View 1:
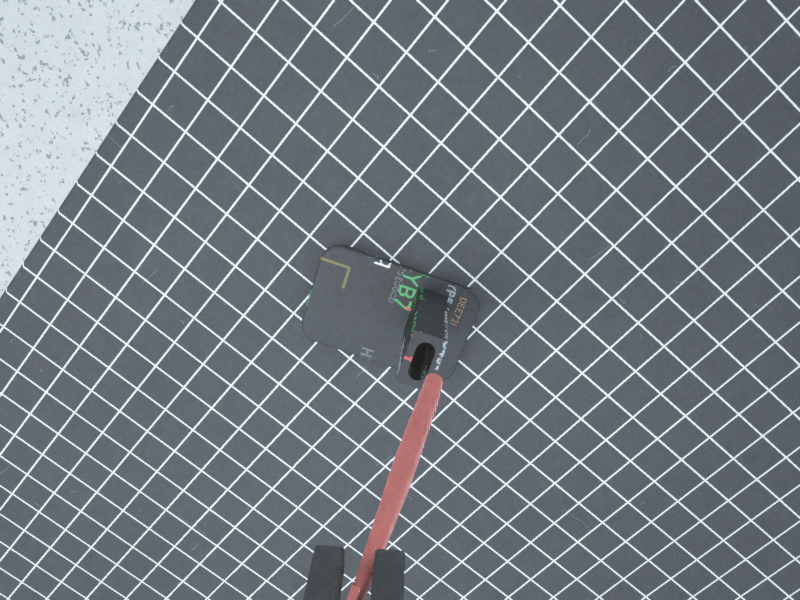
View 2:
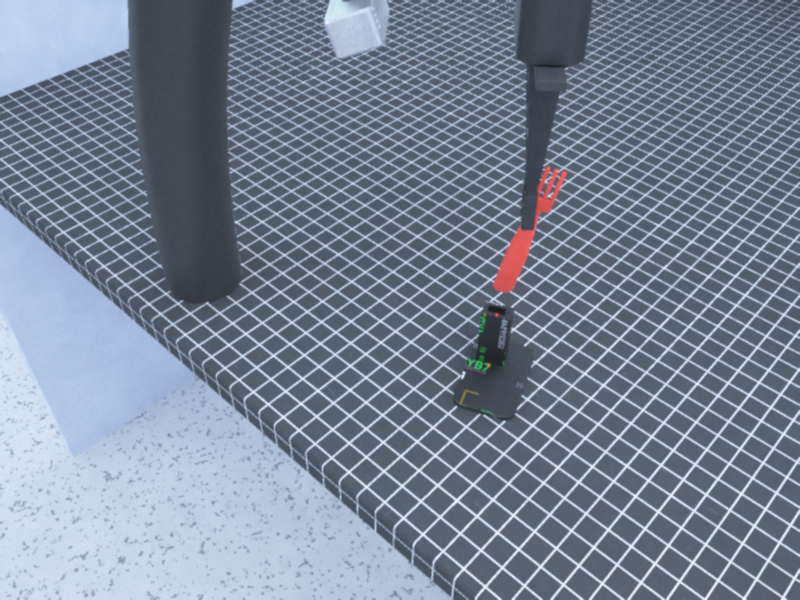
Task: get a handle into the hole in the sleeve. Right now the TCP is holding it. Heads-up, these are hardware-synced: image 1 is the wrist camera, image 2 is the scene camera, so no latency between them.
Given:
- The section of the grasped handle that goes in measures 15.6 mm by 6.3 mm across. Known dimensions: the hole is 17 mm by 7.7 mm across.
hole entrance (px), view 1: (421, 361)
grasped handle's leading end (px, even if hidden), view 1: (434, 385)
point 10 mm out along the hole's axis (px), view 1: (420, 372)
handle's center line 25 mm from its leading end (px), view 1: (418, 427)
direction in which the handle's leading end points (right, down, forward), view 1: [0.25, -0.43, 0.87]
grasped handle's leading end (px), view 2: (501, 289)
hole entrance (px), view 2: (498, 310)
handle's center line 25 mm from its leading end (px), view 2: (509, 270)
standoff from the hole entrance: 17 mm
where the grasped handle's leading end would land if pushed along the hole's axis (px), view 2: (499, 305)
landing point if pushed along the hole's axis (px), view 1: (434, 365)

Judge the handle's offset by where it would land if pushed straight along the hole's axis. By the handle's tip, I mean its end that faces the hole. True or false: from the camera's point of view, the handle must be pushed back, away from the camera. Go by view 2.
False

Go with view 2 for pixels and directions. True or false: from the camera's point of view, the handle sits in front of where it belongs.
False

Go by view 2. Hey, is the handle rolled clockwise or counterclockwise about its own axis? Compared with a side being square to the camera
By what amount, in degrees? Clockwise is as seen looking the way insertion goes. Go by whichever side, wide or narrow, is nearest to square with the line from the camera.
9.5° counterclockwise

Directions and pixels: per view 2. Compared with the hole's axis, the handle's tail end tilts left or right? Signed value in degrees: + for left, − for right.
-9.0

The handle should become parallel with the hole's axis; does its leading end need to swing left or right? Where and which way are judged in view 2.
right

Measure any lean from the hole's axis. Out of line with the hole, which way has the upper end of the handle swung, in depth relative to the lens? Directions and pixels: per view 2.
Toward the lens

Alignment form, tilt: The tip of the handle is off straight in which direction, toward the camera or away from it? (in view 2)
The tip is off straight by 9.5° away from the camera.

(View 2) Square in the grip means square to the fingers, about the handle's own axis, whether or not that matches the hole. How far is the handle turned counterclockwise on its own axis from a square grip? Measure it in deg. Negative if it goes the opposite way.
-5.6

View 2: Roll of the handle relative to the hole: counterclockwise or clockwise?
counterclockwise

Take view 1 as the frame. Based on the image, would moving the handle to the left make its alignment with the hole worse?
No

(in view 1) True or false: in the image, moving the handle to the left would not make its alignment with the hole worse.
True
